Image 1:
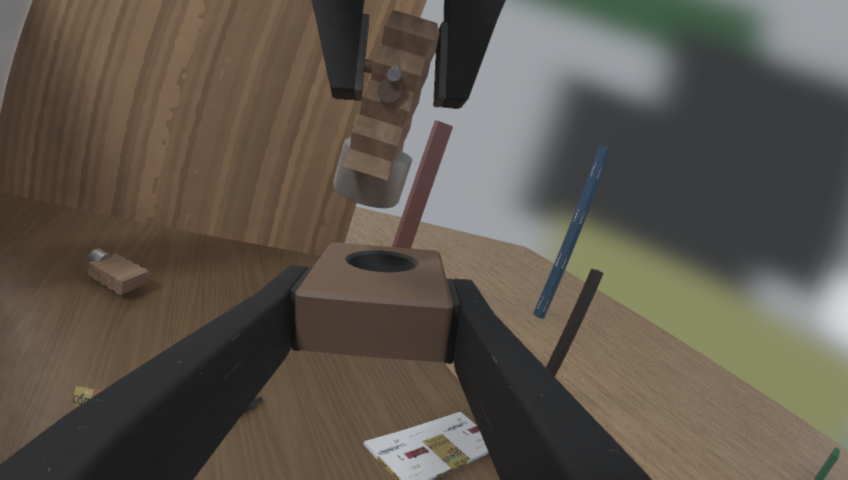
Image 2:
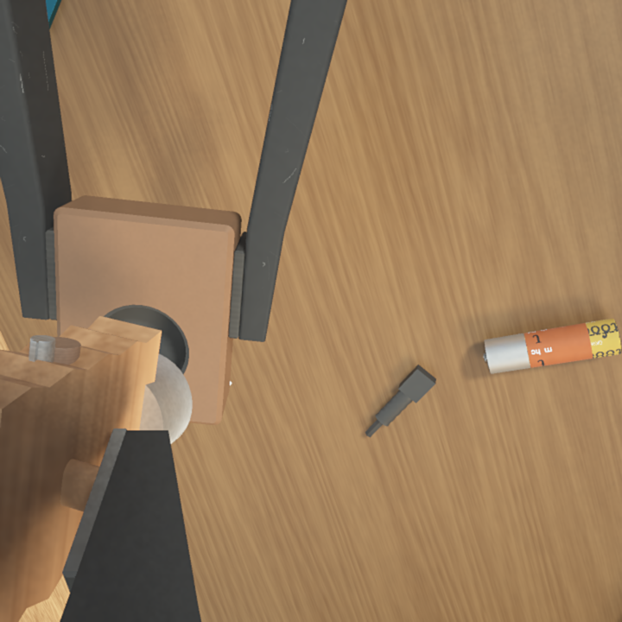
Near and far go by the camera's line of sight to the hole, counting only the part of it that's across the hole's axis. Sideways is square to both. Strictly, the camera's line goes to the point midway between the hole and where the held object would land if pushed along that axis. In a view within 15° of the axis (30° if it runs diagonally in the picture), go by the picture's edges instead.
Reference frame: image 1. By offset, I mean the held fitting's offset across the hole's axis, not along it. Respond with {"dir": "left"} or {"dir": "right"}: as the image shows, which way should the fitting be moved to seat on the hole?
{"dir": "right"}
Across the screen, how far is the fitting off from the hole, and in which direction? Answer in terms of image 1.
6.2 mm to the left
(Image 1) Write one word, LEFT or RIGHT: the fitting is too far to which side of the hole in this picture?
LEFT
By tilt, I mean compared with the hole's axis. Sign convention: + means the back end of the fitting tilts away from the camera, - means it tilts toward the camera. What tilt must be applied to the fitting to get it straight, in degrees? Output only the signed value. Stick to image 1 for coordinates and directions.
+10.1
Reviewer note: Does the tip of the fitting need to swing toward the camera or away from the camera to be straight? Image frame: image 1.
The tip needs to swing 10.1° toward the camera.
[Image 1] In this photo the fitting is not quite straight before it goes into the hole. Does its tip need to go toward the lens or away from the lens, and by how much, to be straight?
Toward the lens, 10.1°
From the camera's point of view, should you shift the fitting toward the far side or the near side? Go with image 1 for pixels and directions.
The near side
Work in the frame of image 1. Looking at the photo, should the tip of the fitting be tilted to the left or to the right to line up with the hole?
To the right.
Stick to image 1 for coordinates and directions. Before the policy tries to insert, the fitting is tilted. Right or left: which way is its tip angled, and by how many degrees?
Left, 12.2 degrees
